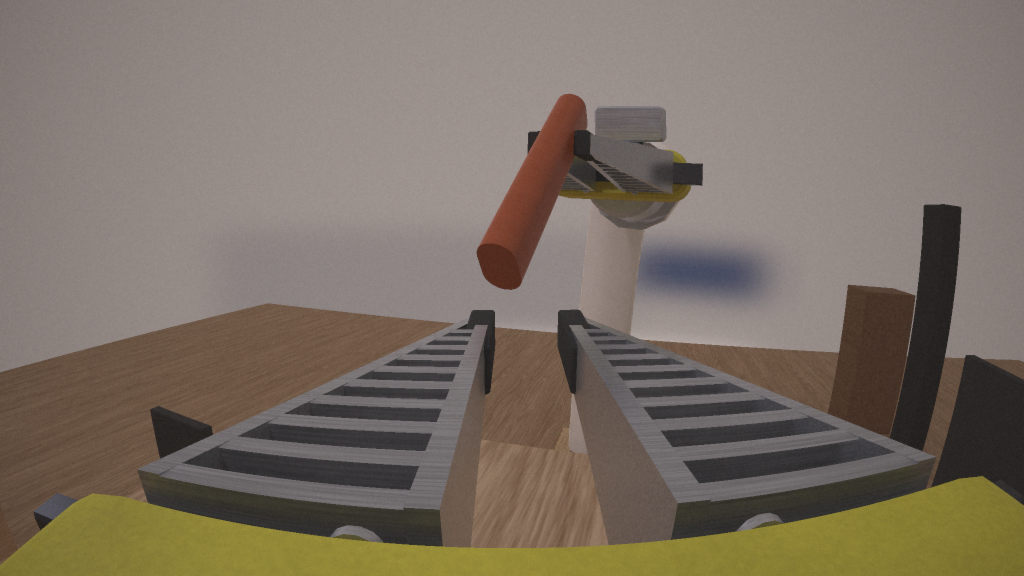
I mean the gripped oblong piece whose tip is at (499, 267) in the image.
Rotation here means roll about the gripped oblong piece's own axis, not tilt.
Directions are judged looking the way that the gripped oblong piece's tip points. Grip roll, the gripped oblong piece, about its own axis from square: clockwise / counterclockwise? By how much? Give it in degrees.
Counterclockwise, 4.7°
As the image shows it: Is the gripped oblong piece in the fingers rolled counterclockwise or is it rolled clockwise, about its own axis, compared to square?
Clockwise
